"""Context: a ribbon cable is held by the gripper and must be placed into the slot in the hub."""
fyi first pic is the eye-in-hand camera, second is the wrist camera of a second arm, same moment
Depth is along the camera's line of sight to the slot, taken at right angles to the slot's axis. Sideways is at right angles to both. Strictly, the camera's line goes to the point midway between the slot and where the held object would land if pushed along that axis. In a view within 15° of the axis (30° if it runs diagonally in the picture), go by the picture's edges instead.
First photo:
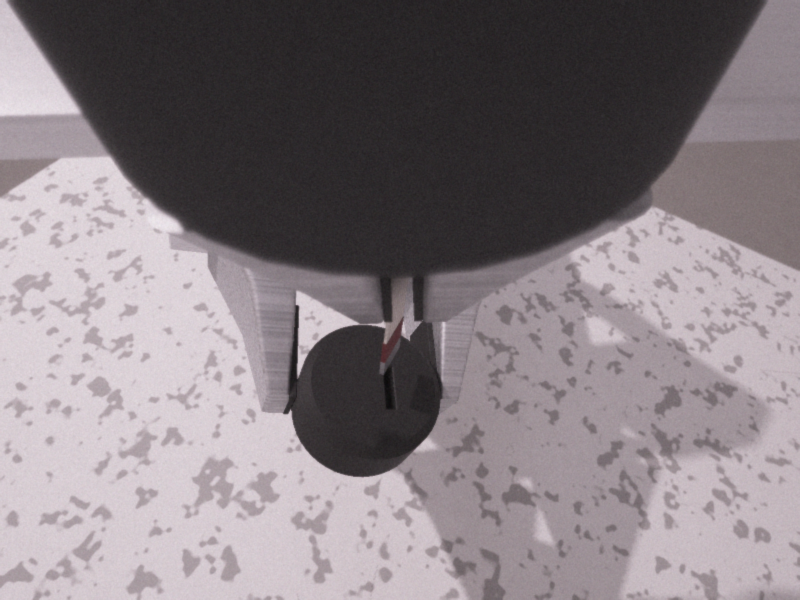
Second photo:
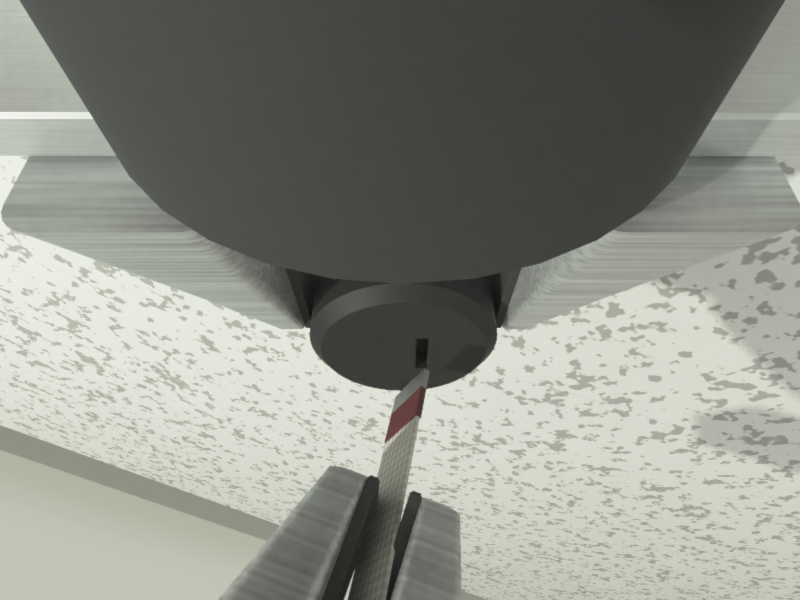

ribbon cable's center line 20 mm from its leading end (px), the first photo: (398, 295)
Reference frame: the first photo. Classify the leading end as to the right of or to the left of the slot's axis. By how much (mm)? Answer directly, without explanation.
left, 3.5 mm
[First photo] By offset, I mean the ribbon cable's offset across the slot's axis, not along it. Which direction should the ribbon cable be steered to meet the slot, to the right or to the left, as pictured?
It should be steered to the right.
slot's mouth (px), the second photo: (422, 355)
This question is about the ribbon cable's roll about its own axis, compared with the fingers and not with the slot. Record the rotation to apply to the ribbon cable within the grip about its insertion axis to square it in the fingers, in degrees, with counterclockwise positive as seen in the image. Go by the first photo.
+23°
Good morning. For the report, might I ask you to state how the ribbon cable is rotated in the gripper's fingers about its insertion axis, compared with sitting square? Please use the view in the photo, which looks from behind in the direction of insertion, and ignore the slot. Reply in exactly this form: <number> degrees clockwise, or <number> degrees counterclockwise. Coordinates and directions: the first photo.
23 degrees clockwise
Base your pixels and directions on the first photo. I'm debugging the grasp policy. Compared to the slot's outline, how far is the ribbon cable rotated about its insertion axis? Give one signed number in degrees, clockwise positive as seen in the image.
31°
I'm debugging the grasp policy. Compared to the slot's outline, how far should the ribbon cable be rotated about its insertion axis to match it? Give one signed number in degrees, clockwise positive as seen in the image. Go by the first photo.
-31°
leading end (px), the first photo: (389, 360)
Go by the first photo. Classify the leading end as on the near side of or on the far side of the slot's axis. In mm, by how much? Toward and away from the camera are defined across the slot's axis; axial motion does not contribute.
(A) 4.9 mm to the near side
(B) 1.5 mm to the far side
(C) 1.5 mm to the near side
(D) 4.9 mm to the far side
B
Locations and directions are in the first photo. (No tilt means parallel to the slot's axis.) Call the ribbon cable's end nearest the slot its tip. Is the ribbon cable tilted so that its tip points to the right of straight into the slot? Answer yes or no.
yes
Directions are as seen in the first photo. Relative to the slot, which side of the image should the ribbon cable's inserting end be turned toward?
Left
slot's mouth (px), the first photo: (389, 387)
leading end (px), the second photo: (412, 384)
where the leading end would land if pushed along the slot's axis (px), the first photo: (380, 374)
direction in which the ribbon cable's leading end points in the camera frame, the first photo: [-0.11, 0.75, 0.65]
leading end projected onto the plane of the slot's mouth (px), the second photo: (411, 346)
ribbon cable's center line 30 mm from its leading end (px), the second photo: (374, 557)
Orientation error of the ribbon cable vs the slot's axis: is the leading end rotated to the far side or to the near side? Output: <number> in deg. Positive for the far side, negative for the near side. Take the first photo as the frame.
-6
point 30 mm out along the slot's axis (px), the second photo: (426, 525)
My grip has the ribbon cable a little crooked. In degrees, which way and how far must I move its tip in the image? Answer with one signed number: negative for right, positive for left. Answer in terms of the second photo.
10°
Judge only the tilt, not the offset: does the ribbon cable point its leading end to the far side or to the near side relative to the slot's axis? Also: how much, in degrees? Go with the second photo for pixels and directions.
far side, 15°
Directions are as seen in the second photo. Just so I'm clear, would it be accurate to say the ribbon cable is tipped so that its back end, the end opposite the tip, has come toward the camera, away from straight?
Yes
